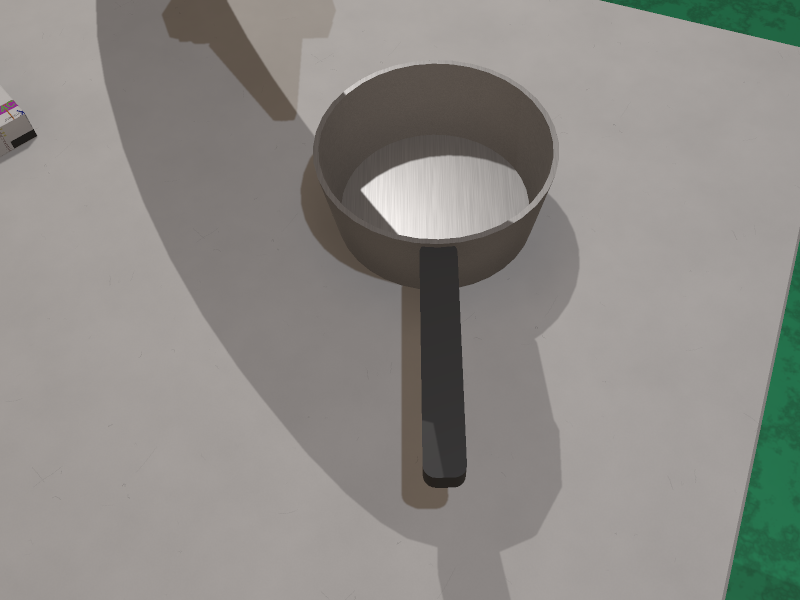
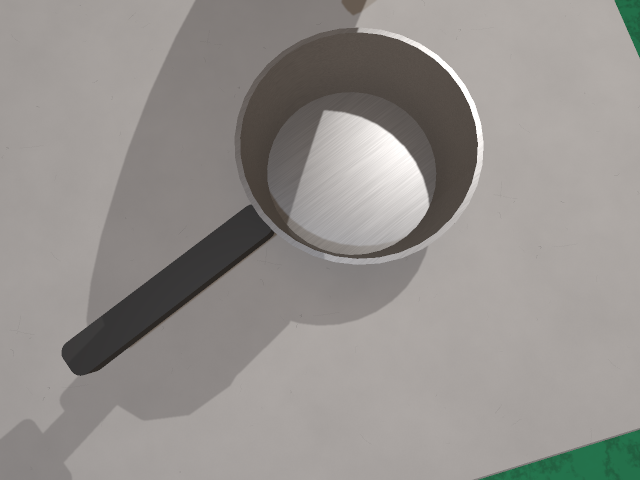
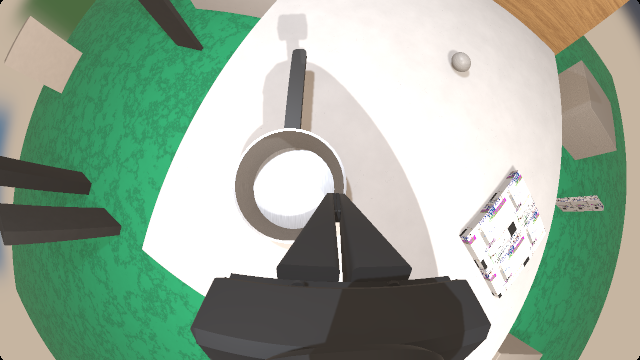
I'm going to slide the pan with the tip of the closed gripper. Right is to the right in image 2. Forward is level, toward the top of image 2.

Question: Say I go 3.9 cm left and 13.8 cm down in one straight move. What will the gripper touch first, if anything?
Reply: The pan
